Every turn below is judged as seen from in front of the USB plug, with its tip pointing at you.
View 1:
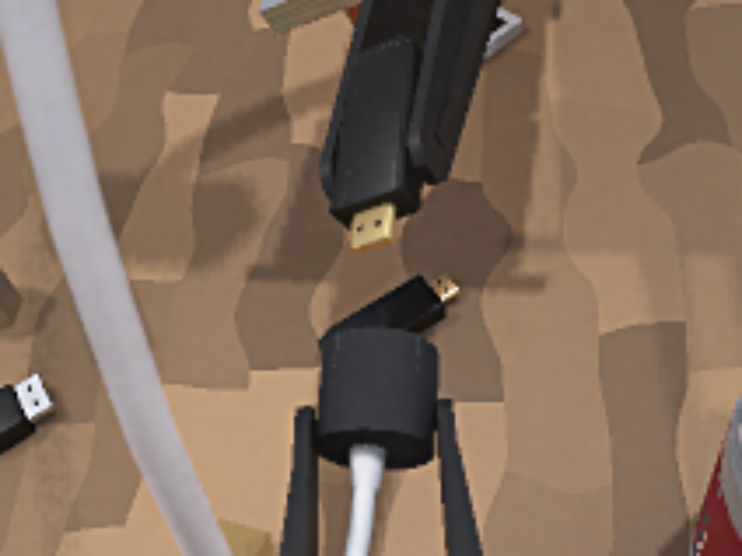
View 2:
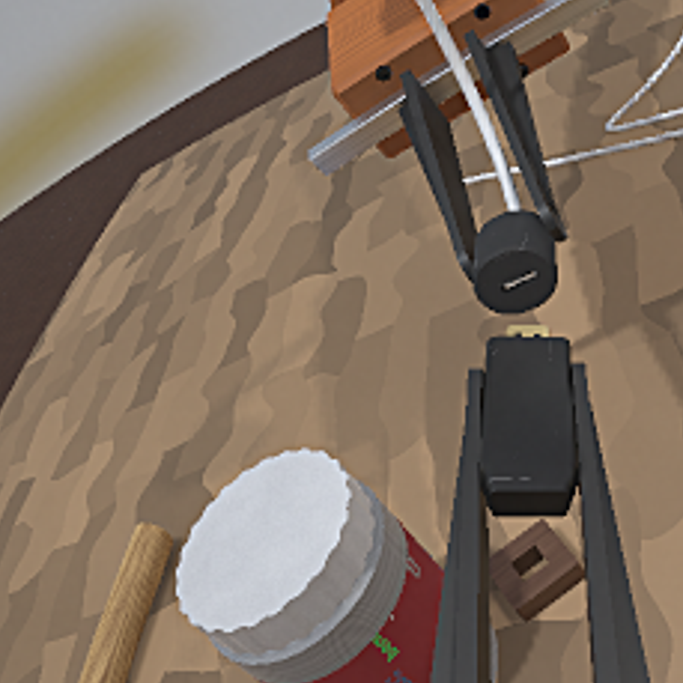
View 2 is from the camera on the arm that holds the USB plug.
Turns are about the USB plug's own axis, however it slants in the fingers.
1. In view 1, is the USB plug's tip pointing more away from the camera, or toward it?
toward

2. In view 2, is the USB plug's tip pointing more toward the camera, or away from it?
away

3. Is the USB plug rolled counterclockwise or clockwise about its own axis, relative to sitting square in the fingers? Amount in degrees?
counterclockwise, 4°
